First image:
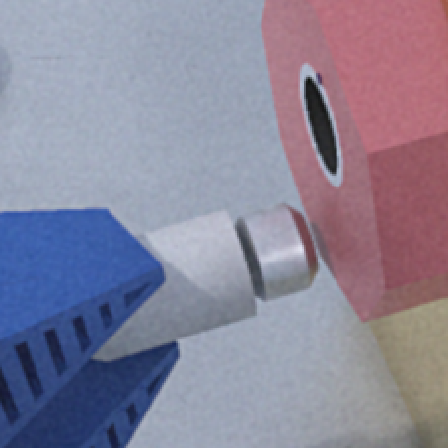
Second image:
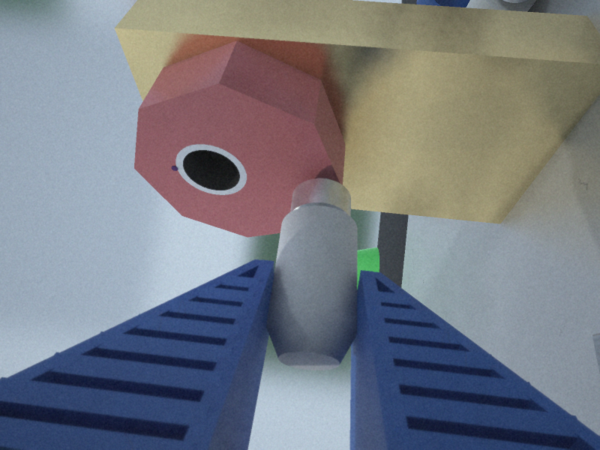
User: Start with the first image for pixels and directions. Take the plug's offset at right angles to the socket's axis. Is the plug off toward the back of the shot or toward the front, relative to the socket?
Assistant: Toward the back
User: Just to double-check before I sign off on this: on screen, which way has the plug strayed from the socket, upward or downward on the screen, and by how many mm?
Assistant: Downward, 19.9 mm
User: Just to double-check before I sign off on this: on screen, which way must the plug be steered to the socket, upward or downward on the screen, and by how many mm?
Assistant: Upward, 19.9 mm
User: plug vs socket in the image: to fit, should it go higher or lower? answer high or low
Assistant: high
